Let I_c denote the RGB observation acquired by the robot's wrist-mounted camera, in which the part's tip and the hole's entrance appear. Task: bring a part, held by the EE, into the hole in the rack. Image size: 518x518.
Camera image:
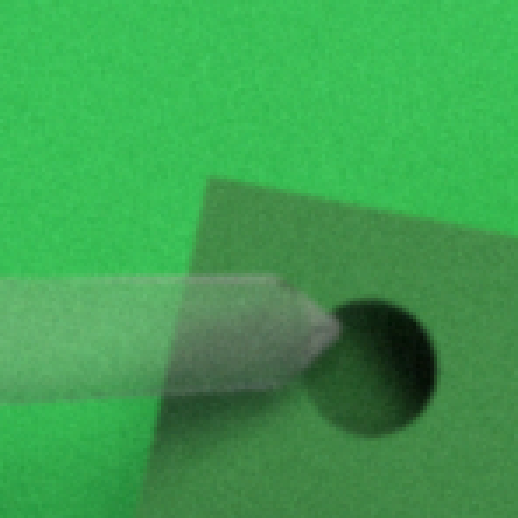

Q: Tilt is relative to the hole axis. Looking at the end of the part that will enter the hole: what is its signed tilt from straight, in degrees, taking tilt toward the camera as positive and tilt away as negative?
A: 16°

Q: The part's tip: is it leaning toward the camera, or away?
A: toward

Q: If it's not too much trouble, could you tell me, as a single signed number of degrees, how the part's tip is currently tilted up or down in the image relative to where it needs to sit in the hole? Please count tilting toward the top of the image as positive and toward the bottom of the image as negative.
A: +2°

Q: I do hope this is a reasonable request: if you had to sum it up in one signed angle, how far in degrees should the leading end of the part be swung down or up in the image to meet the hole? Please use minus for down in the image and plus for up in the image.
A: -2°

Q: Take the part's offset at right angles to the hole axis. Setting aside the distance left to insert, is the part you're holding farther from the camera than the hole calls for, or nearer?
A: Farther

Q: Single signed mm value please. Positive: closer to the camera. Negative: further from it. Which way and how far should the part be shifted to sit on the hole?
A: 3.0

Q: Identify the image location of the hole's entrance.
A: [369, 367]

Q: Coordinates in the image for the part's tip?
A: [328, 329]

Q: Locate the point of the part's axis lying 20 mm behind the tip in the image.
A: [172, 334]

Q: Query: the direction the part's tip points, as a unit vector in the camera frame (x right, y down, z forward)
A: [0.79, 0.00, 0.62]

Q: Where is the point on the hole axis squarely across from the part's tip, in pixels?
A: [361, 367]

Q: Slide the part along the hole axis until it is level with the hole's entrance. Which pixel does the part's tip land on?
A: [336, 329]

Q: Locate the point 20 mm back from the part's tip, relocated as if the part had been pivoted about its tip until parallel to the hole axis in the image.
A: [234, 324]
